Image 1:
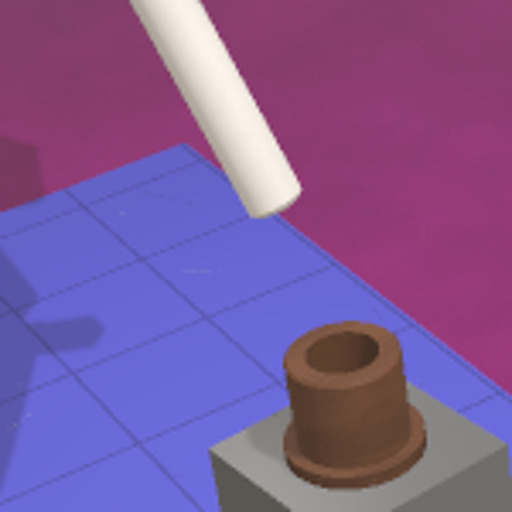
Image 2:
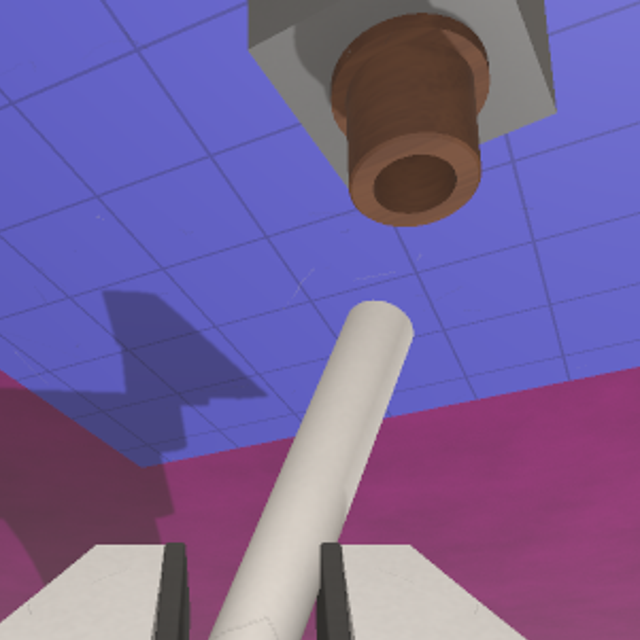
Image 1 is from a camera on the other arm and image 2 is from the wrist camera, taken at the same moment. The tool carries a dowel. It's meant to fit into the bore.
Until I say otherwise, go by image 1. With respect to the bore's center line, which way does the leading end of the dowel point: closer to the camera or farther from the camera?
Closer

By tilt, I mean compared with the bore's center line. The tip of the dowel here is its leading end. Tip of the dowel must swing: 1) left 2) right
1

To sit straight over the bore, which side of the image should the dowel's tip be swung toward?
Left

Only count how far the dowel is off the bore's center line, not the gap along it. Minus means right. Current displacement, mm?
6 mm

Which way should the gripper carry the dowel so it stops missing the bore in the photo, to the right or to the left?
It should carry it to the right.

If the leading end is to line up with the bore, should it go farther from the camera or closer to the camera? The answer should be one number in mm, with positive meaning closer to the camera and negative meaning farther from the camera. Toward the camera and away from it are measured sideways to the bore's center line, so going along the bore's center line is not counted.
4
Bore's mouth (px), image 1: (342, 352)
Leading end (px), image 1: (278, 206)
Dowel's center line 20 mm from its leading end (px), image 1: (209, 81)
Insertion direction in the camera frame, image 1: [0.15, 0.82, 0.55]
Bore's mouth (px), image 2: (414, 185)
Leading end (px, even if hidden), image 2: (381, 324)
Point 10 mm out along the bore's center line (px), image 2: (418, 250)
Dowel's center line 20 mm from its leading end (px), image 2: (332, 445)
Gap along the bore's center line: 23 mm
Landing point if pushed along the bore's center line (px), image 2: (374, 164)
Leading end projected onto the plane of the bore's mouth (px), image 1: (300, 344)

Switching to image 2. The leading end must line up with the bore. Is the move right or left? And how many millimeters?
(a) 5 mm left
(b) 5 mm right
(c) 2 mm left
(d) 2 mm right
b

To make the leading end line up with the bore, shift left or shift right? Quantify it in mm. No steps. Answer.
5 mm right
